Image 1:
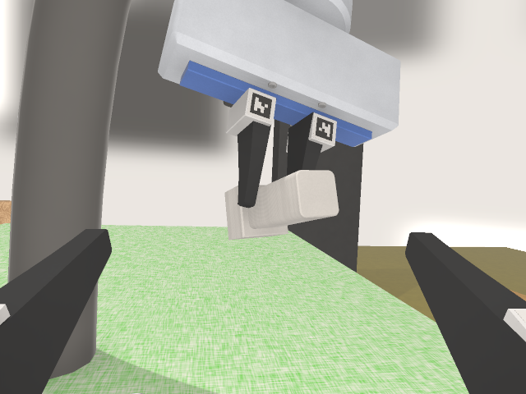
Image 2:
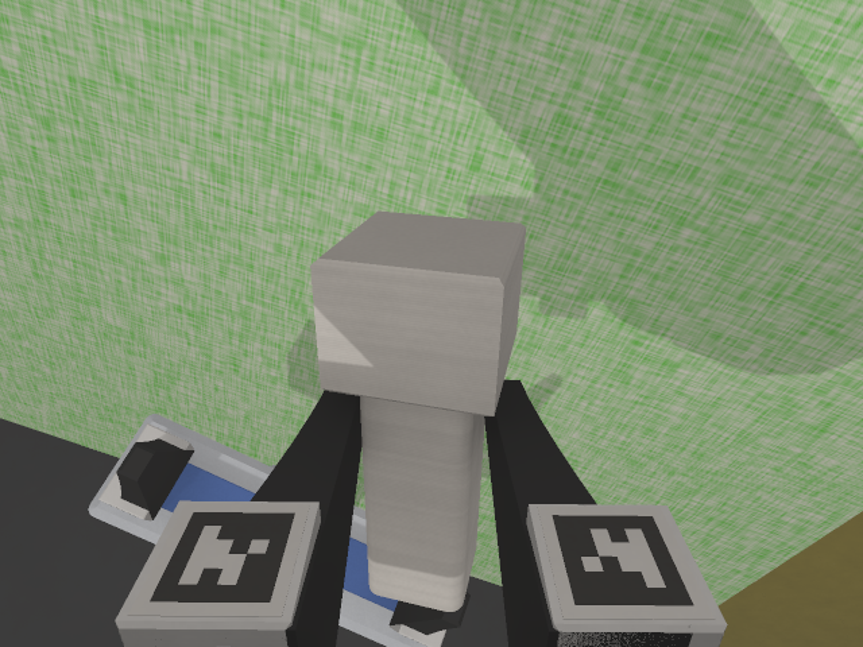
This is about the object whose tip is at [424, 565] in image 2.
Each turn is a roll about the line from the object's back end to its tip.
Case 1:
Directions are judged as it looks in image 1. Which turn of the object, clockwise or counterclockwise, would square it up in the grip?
clockwise

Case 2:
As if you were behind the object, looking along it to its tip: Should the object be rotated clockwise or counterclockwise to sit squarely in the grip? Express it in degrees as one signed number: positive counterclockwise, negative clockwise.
15
